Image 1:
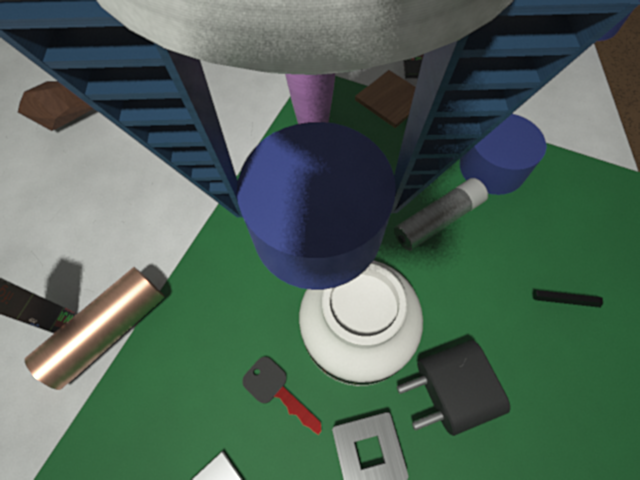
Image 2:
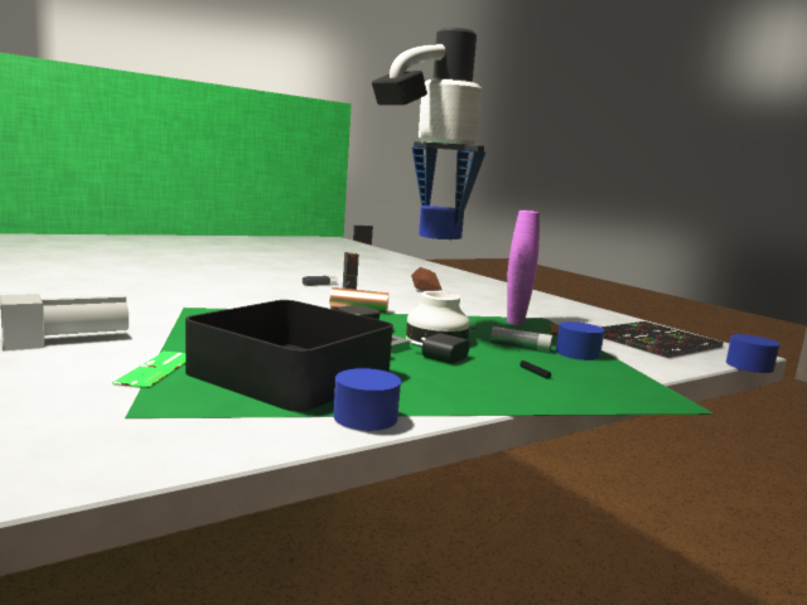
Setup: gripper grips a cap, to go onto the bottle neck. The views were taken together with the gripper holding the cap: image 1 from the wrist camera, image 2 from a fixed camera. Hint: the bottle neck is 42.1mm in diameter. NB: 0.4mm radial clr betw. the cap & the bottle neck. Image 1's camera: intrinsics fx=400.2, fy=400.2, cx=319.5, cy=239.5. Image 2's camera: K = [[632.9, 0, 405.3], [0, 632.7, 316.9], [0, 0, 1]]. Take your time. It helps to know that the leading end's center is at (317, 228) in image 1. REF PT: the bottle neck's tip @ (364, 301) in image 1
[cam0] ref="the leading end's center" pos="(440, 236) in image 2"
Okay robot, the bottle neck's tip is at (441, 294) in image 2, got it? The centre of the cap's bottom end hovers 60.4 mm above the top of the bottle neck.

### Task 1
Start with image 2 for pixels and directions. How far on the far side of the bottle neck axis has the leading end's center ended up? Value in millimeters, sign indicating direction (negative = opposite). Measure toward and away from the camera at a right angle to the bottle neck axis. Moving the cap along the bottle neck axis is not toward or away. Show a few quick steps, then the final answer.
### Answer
Image 2: leading end at (440, 236), bottle neck at (441, 294)
Image 1: leading end at (317, 228), bottle neck at (364, 301)
Let g be the gap along the axis, d the offset away from image 2's camera, and s the offset to the right in image 2
s ≈ -6.9 mm
In image 2 it looks 63.5 mm out along the axis: 0.98 g + 0.19 d = 63.5
In image 1 it looks -22.9 mm across the axis (right is positive): -0.9 d + 0.43 s = -22.9
Solving: g = 60.5 mm, d = 22.1 mm
=> 22.1
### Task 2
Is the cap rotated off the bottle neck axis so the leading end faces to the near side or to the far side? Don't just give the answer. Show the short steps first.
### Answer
If it were straight, the cap would be seen about 84° from end-on
It's seen about 82° from end-on
Its tail end leans 84 - 82 = 2° to the near side, so its leading end points to the far side
=> Far side
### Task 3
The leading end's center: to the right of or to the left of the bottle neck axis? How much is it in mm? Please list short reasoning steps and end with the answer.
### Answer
Leading end at (440, 236), bottle neck at (441, 294)
Gap along the axis ≈ 60.4 mm
Pushed straight on, it lands at (435, 290)
Its miss has a component of 6.3 px left
Scale that way ≈ 0.91 px/mm
Offset = 6.3 / 0.91 = 6.9 mm
=> 6.9 mm left
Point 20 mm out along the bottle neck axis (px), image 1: (367, 288)
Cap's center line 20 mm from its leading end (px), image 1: (316, 201)
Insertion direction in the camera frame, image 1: [0.03, 0.43, 0.90]
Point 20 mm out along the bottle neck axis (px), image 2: (442, 276)
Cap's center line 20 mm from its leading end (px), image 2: (441, 218)
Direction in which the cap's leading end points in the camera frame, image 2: [-0.07, 0.96, 0.26]
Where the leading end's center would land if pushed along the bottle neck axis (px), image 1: (321, 283)
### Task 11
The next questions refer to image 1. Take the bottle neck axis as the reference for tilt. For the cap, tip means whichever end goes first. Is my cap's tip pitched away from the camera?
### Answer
Yes.
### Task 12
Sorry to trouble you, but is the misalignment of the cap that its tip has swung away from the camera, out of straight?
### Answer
Yes
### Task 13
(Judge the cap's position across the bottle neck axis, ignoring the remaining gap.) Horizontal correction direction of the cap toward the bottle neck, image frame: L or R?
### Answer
R
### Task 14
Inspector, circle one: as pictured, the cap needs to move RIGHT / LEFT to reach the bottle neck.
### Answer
Right
